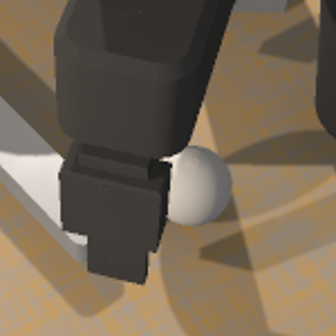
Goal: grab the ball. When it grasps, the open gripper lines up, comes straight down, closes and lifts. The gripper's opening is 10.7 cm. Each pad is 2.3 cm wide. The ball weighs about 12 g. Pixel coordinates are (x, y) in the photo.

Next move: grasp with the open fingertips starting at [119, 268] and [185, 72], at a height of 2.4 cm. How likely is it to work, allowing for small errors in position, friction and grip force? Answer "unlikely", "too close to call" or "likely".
too close to call
